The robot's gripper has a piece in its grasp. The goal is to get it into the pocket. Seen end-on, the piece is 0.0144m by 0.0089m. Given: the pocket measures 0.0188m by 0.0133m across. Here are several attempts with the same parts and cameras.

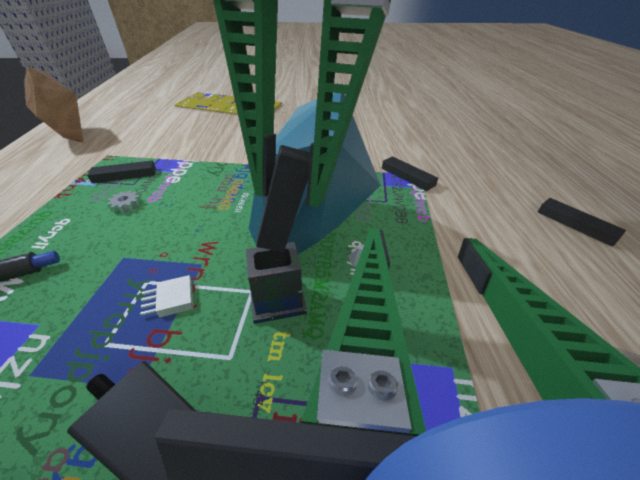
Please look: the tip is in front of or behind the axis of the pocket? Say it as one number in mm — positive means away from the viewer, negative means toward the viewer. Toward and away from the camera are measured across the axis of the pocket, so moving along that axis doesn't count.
5.2
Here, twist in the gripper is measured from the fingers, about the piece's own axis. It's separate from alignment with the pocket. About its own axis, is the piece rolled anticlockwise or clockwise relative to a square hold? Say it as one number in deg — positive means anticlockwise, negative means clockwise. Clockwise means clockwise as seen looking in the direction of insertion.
22
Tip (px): [270, 244]
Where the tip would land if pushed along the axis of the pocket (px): [271, 251]

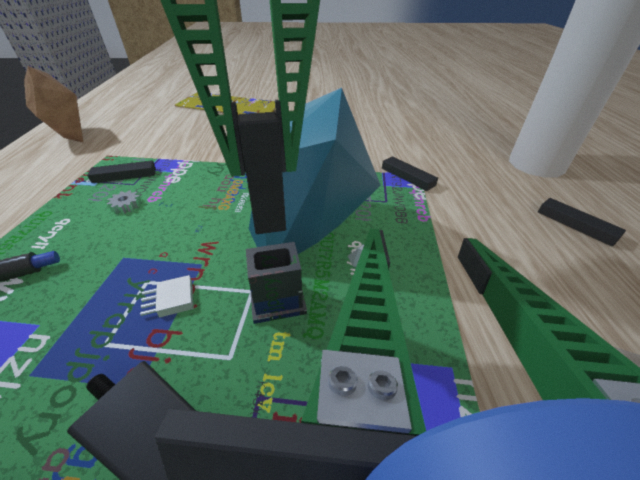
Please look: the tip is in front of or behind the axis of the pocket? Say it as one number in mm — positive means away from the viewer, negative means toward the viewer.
0.7
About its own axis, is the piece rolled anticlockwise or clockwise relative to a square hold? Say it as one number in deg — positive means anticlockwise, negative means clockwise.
2
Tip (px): [270, 227]
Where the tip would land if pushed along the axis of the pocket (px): [273, 257]

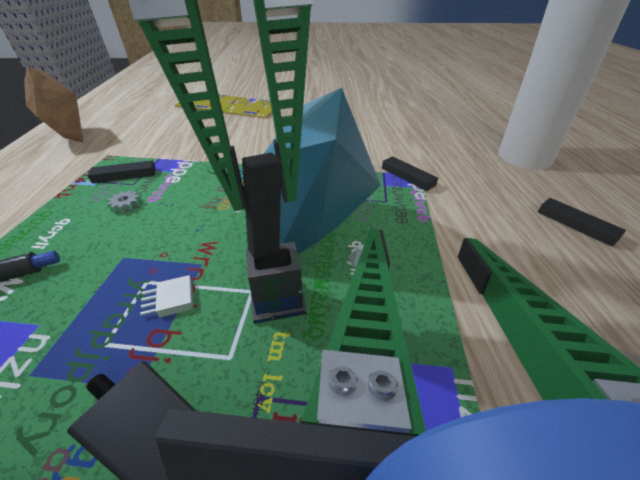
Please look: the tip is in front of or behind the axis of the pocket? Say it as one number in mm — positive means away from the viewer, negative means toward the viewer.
5.9
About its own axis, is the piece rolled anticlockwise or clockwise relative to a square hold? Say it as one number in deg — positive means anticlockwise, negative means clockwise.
19
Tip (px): [263, 250]
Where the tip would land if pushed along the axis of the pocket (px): [263, 252]

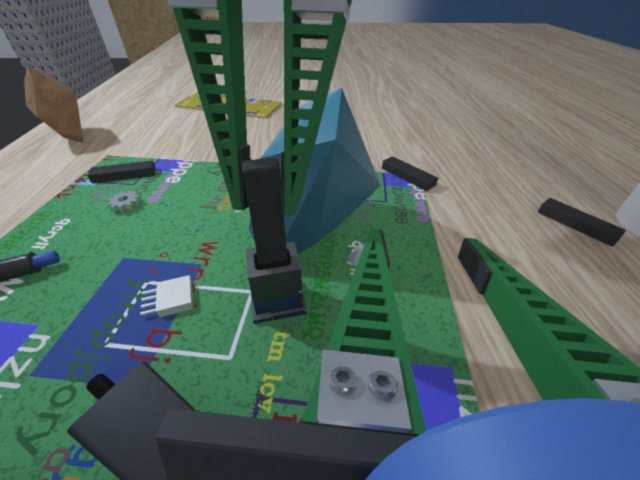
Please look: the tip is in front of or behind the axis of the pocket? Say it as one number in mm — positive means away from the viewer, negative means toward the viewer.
-1.2
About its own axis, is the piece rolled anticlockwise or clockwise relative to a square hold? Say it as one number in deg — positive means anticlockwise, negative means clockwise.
23
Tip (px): [272, 257]
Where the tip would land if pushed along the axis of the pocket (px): [272, 260]

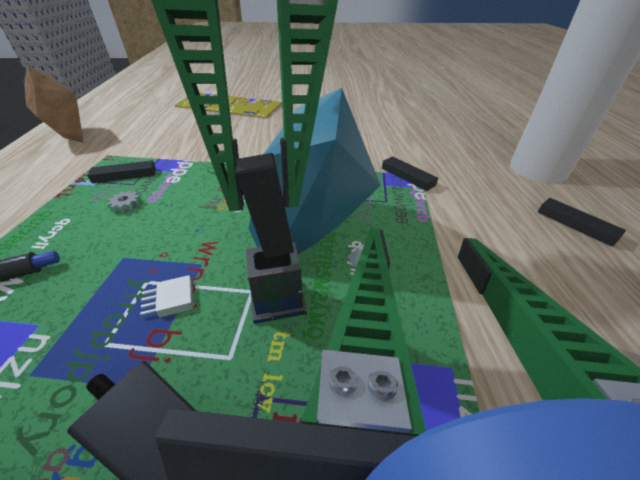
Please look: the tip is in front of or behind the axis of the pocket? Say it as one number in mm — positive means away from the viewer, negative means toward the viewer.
-2.8
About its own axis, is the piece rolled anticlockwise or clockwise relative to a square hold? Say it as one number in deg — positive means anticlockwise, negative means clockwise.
1
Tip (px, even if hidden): [278, 249]
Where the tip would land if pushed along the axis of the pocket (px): [280, 261]

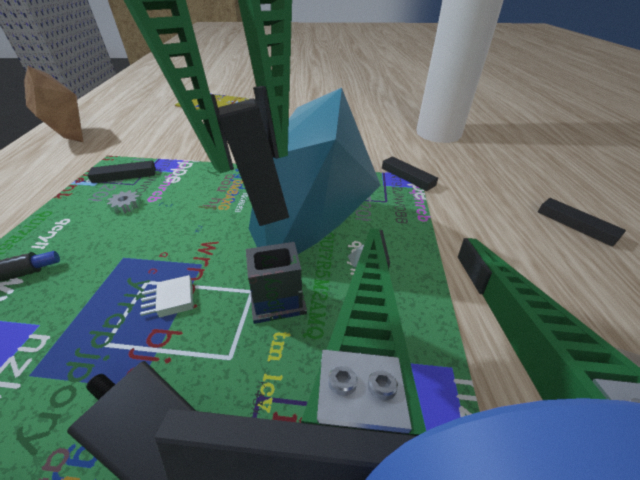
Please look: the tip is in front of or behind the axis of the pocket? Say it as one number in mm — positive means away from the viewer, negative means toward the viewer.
2.6
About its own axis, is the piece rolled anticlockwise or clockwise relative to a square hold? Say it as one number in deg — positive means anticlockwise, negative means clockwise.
-15
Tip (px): [273, 217]
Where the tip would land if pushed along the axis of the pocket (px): [277, 254]

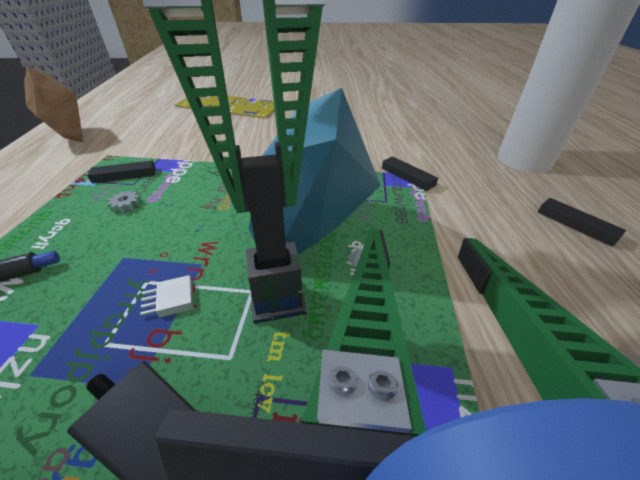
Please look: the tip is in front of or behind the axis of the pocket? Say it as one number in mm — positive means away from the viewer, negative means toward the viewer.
0.0
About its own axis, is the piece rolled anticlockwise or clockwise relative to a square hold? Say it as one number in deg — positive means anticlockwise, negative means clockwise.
0
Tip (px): [272, 254]
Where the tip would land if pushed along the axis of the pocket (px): [272, 258]

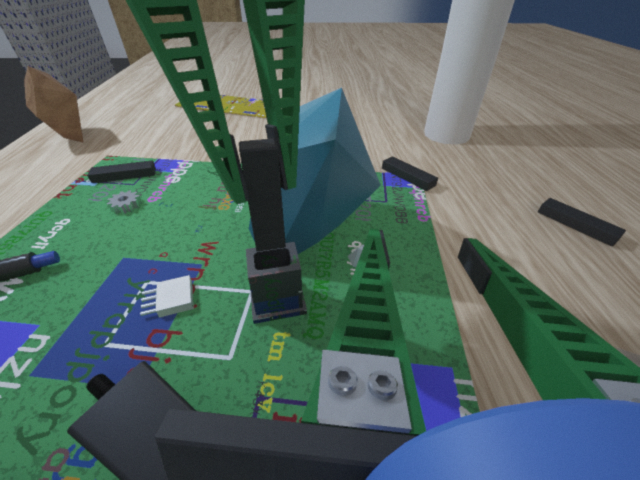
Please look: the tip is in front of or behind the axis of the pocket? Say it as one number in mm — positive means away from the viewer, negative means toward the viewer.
0.2
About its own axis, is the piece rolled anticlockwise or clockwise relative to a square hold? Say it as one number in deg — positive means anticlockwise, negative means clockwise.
-17
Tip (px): [270, 244]
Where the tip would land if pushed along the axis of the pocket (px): [272, 258]
